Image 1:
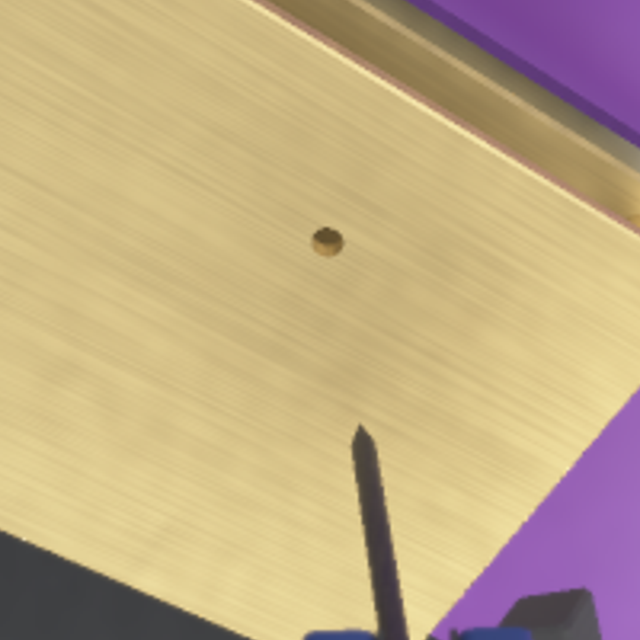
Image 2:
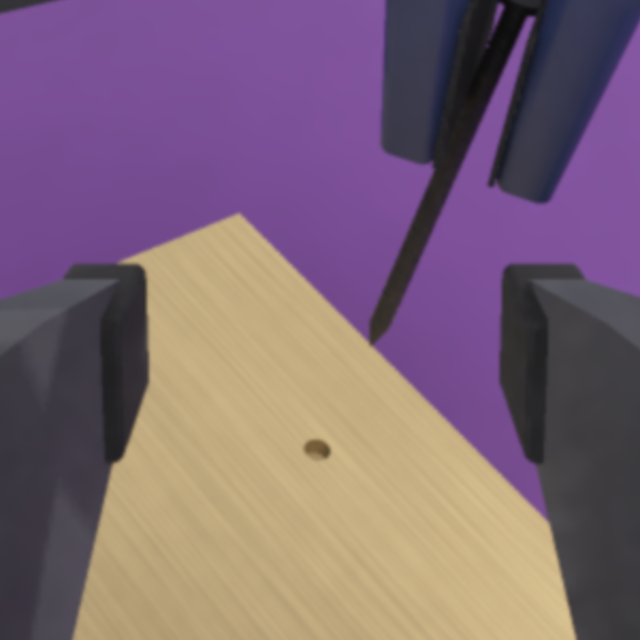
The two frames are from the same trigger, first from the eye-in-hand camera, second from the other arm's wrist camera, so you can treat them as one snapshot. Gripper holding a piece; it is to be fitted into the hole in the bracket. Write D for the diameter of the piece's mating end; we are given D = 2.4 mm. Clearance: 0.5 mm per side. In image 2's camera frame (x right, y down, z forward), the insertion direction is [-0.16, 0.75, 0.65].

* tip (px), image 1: x=360, y=425
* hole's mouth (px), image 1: x=327, y=242
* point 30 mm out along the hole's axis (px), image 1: x=315, y=395
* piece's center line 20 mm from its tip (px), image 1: x=380, y=553
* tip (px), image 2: x=370, y=345
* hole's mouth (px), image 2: x=317, y=449
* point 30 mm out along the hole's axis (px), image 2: x=358, y=281
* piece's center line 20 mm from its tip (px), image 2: x=426, y=217
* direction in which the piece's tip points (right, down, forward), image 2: [-0.26, 0.72, 0.65]
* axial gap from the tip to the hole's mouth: 26.7 mm
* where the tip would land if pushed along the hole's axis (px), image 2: x=332, y=492
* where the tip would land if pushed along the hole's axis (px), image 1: x=364, y=288

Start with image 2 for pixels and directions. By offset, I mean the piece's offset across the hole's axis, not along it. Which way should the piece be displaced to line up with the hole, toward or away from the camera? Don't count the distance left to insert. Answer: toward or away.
away

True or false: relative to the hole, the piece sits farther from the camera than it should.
False

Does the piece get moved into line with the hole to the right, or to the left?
left

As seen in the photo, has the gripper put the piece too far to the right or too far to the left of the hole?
It has put it too far to the right.

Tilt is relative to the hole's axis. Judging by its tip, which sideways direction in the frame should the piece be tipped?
Right

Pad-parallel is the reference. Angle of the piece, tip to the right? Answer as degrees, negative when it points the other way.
-6
